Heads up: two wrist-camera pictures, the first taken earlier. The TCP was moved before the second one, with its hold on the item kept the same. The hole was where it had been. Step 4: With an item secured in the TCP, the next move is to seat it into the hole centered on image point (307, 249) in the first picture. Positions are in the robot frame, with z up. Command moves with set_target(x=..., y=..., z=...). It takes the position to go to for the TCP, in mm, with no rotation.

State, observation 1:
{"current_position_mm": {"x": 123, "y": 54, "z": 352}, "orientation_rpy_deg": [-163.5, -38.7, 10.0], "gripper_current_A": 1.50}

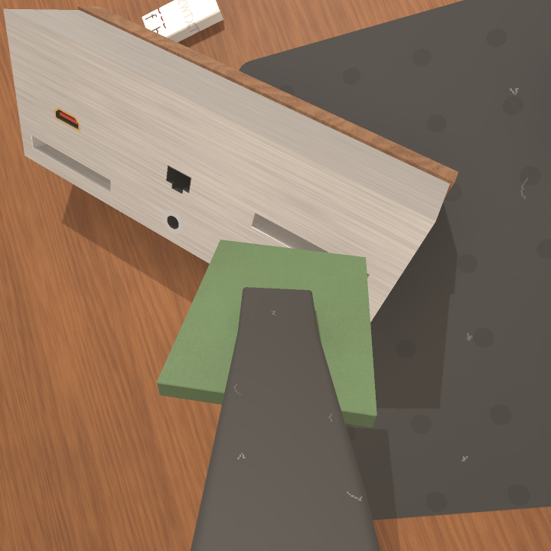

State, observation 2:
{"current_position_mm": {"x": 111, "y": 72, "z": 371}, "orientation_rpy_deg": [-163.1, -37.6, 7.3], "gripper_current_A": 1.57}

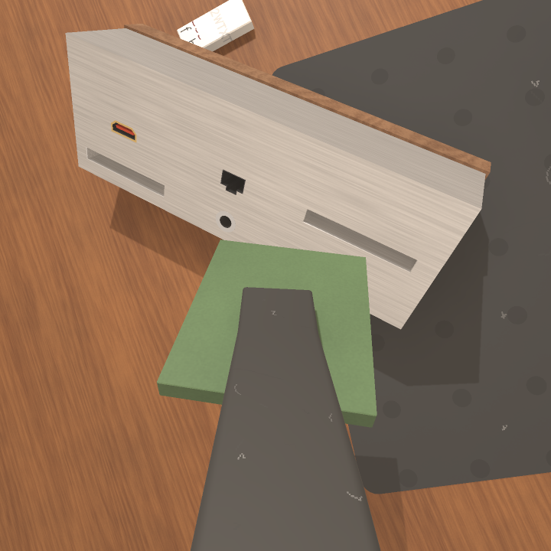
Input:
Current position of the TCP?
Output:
{"x": 111, "y": 72, "z": 371}
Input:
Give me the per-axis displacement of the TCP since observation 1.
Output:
{"x": -12, "y": 18, "z": 19}
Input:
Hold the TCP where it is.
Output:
set_target(x=111, y=72, z=371)
